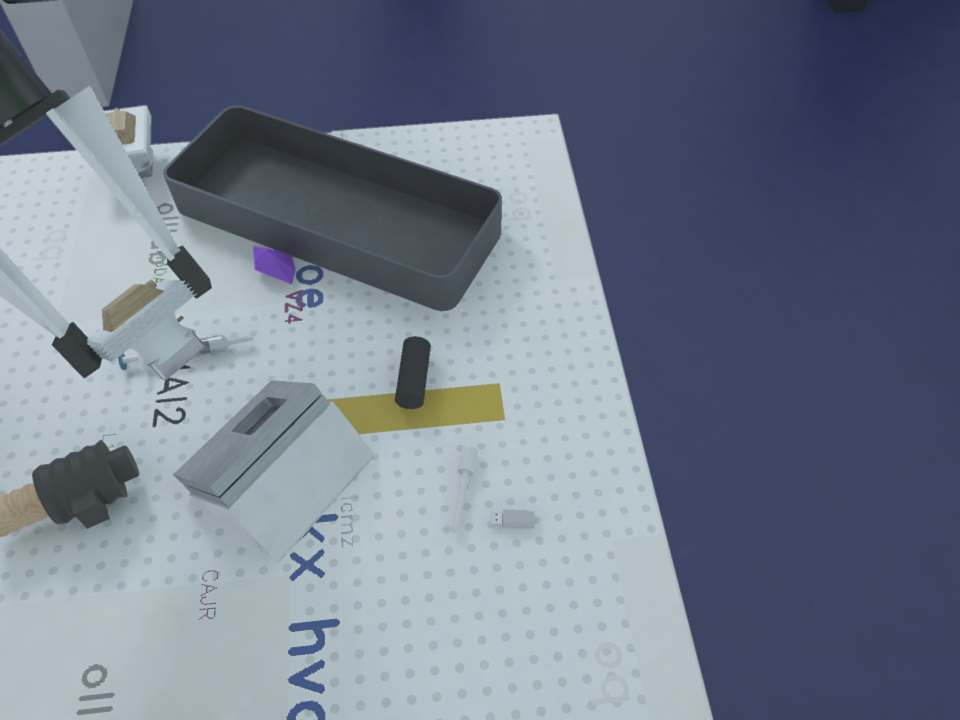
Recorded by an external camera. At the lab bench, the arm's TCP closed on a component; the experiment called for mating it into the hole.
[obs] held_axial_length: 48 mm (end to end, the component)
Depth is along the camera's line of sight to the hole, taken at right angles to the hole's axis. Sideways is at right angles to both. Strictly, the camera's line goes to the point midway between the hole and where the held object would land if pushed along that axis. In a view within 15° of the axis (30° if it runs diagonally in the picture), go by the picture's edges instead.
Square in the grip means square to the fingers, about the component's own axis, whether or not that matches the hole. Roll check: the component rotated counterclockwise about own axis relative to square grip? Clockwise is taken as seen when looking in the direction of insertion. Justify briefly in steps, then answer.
Across its tip, its midline runs from (158, 378) to (198, 345)
Square in the fingers, that would run from (157, 376) to (199, 346)
So it's rolled about 19° counterclockwise
Answer: Yes

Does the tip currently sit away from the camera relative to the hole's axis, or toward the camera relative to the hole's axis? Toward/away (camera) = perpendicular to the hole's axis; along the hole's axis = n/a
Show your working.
Tip at (178, 361), hole at (259, 415)
Gap along the axis ≈ 58.4 mm
Pushed straight in, it lands at (242, 434)
Its miss has a component of 3.9 px toward the camera
Scale that way ≈ 0.55 px/mm
Offset = 3.9 / 0.55 = 7.1 mm
Answer: Toward

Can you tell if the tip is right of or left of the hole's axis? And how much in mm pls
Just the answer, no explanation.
14.6 mm left

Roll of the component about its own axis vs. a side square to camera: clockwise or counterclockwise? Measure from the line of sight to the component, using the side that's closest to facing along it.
Counterclockwise

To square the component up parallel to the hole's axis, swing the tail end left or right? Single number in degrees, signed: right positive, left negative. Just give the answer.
0

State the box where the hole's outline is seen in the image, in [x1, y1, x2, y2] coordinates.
[230, 396, 288, 435]

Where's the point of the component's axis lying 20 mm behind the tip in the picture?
(155, 335)

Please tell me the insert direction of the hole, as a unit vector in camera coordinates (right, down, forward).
[0.51, 0.75, 0.43]

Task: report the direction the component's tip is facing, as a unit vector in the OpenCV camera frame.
[0.51, 0.75, 0.43]

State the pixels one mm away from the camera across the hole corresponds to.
0.5

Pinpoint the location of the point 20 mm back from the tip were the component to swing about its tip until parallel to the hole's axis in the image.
(155, 335)

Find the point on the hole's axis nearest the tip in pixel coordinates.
(197, 343)
